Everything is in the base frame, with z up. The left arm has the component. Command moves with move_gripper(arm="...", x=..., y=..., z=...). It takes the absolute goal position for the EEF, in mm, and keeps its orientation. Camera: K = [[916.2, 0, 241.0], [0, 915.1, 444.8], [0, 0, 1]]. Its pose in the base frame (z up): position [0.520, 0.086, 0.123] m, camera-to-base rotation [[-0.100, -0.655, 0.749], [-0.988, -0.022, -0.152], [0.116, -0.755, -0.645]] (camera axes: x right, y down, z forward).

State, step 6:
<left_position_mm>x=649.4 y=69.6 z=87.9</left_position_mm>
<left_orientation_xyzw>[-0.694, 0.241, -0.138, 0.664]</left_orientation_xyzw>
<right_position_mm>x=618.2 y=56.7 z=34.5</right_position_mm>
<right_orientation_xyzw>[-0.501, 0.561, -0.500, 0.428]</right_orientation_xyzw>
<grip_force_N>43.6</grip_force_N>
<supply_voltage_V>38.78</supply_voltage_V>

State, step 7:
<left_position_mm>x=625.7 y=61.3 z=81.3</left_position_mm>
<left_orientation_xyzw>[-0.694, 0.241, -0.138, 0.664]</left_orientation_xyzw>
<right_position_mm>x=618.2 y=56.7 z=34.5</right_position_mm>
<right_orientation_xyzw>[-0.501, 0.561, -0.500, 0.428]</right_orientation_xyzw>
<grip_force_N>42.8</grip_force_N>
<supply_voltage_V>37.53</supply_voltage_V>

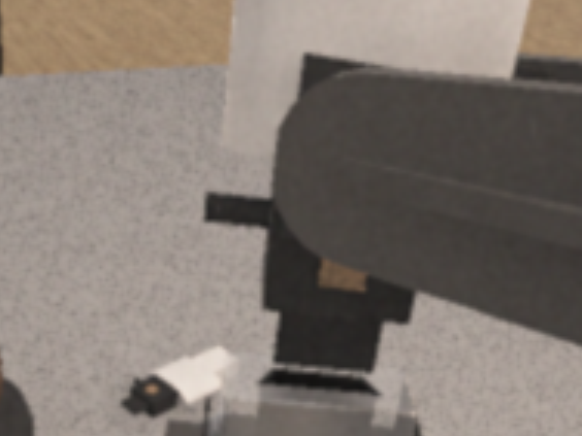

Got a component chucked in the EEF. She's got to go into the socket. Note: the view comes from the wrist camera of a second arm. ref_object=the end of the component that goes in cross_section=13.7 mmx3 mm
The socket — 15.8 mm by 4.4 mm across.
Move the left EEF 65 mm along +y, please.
move_gripper(arm="left", x=625.7, y=126.3, z=81.3)
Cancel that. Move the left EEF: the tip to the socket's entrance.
move_gripper(arm="left", x=625.3, y=61.4, z=78.9)
